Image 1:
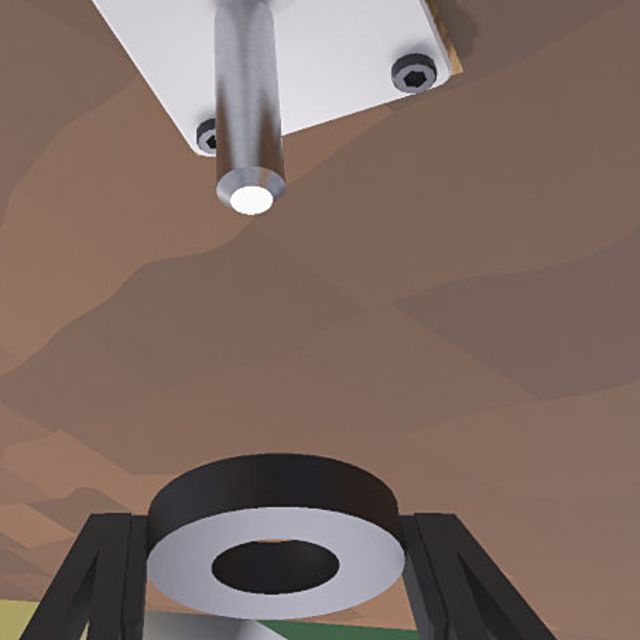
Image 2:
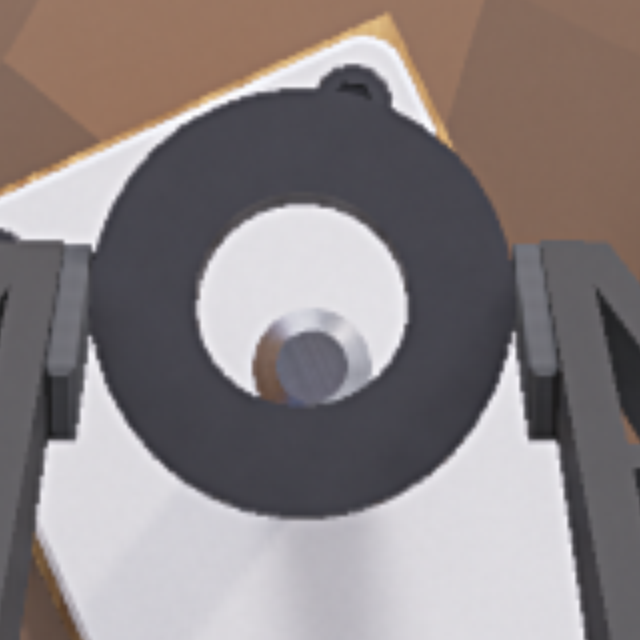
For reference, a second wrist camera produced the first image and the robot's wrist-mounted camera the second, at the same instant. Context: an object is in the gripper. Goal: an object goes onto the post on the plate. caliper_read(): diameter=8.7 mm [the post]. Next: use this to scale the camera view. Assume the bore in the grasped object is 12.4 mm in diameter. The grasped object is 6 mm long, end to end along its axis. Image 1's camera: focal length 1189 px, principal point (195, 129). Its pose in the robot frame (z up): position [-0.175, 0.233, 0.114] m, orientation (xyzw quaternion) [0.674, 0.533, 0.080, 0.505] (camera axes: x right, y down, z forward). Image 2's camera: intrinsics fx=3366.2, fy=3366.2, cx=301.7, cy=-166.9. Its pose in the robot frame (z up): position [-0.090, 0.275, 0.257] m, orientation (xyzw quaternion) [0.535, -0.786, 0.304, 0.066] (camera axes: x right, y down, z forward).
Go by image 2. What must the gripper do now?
It's lined up and straight, so push it straight on.
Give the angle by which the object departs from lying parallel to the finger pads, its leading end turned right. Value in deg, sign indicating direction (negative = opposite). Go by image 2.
0
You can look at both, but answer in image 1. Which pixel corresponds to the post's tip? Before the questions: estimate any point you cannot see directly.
(251, 200)
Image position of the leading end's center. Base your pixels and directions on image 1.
(272, 514)
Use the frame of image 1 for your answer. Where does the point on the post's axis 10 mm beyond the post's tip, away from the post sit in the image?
(254, 263)
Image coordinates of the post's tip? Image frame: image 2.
(312, 365)
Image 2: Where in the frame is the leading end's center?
(302, 308)
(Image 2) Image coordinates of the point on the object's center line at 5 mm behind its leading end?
(302, 299)
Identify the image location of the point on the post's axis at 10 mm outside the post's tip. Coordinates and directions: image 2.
(312, 352)
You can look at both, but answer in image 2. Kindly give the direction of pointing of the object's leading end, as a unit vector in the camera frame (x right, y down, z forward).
[0.01, 0.25, 0.97]
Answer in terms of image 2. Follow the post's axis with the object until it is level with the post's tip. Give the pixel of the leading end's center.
(302, 370)
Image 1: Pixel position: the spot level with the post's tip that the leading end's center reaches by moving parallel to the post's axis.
(257, 198)
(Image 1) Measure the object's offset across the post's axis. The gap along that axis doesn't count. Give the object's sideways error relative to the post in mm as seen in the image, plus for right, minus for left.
+0.7 mm
